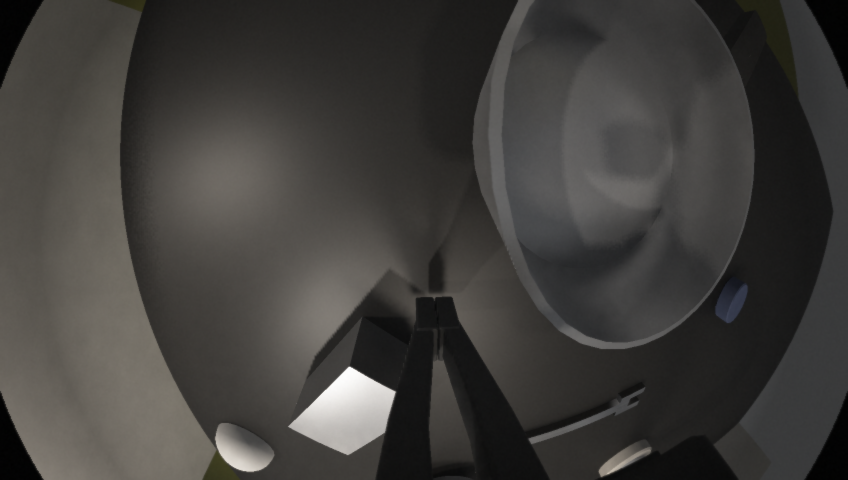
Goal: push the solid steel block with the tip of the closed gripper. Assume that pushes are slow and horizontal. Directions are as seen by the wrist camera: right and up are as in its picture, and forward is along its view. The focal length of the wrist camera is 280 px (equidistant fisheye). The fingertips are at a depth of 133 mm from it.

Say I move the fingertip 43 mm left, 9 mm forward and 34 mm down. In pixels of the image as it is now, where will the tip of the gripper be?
(355, 365)

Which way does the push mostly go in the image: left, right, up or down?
left

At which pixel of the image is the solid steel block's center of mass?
(353, 393)

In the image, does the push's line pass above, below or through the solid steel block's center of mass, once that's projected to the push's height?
Above it

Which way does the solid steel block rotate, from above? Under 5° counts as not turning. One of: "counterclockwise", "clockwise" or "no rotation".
counterclockwise

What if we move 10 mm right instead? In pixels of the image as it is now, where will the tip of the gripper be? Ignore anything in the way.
(453, 312)

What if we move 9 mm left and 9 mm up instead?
(416, 293)
